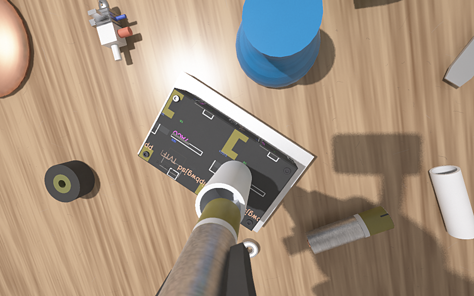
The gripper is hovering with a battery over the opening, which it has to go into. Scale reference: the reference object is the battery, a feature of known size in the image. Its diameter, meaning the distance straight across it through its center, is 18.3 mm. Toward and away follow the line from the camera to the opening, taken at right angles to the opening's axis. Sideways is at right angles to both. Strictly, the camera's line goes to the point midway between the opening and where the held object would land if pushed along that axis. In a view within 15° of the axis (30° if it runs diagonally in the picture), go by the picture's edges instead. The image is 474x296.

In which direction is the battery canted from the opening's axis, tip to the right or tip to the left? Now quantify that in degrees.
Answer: Left, 2 deg

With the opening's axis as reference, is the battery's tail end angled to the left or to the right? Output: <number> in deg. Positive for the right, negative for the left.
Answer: +2

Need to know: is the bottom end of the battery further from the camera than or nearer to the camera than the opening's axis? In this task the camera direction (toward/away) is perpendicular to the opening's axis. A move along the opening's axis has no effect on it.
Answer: Further

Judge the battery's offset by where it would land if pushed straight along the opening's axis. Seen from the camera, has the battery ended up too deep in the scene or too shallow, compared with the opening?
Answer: Too deep

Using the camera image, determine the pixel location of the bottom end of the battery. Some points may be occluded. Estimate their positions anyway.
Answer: [221, 215]

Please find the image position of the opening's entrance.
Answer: [219, 207]

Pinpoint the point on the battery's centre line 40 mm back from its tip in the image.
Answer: [200, 281]

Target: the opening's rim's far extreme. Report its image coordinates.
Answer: [212, 224]

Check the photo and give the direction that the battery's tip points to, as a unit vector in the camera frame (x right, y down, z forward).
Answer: [0.09, -0.18, 0.98]

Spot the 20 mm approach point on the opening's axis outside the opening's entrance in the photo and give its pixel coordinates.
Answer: [209, 229]

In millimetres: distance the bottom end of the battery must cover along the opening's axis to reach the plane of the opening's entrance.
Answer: 3.1 mm

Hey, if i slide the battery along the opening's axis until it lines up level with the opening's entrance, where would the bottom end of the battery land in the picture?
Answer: [223, 212]

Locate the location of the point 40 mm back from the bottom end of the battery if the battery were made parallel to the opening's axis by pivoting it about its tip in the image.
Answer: [194, 280]
